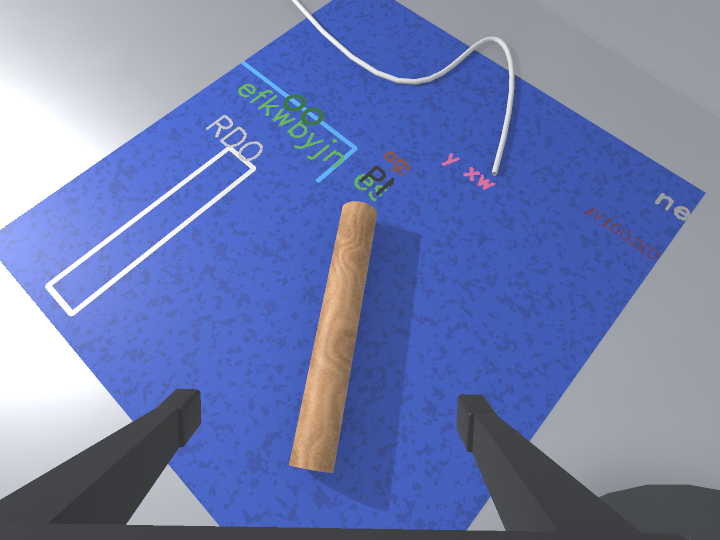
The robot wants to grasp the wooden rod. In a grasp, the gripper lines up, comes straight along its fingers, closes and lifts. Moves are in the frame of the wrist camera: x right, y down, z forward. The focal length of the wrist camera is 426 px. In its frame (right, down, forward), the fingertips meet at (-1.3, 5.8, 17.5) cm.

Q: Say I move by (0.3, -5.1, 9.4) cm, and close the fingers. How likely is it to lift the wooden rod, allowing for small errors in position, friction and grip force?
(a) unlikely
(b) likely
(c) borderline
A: a

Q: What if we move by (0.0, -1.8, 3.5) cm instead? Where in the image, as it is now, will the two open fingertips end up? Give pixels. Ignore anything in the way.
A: (228, 347) and (441, 351)

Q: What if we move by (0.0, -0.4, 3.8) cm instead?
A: (230, 375) and (439, 379)

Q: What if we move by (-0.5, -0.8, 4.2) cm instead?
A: (221, 365) and (427, 369)

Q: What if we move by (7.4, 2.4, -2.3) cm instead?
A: (383, 495) and (677, 500)

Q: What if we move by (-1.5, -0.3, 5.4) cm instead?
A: (210, 369) and (406, 373)

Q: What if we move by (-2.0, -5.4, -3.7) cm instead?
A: (98, 278) and (422, 285)

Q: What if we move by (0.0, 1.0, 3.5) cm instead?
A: (228, 403) and (440, 407)

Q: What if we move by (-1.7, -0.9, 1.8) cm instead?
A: (179, 374) and (411, 378)
